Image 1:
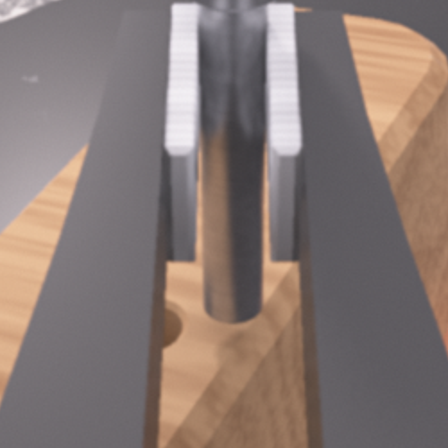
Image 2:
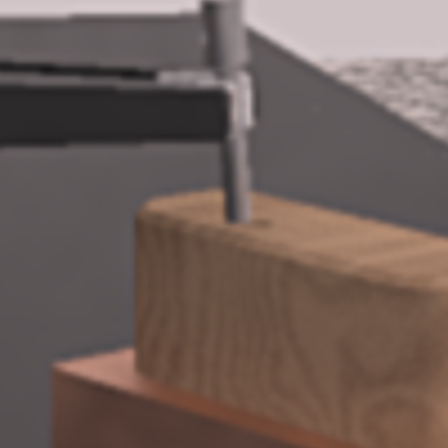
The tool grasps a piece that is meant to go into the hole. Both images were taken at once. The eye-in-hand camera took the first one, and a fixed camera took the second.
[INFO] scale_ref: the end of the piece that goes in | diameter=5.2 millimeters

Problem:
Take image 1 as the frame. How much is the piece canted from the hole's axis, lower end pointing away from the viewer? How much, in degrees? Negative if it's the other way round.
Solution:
4
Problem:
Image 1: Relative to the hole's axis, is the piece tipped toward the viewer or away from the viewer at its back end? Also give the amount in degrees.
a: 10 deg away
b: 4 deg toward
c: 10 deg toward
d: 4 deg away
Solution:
b
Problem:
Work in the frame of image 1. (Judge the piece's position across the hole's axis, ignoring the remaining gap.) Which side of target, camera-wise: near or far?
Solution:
Near.
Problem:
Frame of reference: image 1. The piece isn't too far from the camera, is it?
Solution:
No, it isn't.
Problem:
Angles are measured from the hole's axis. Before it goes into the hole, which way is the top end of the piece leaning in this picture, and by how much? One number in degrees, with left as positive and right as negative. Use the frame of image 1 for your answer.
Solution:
-5°
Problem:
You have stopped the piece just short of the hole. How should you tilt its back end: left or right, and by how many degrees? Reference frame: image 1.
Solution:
Left, 5°
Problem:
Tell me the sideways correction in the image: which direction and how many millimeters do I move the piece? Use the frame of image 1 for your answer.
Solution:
Left, 7.7 mm
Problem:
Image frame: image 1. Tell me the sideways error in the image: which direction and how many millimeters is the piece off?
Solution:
Right, 7.7 mm
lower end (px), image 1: [232, 303]
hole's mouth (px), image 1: [144, 325]
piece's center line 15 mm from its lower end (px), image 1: [232, 162]
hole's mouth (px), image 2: [254, 223]
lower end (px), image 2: [238, 220]
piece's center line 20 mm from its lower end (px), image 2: [230, 121]
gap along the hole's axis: 2.0 mm
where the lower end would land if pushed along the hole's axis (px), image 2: [237, 230]
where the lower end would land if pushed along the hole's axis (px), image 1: [235, 321]
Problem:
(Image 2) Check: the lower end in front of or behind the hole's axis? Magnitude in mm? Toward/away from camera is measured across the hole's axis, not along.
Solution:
7.1 mm in front
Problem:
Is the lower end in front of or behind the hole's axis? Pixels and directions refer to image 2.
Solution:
in front
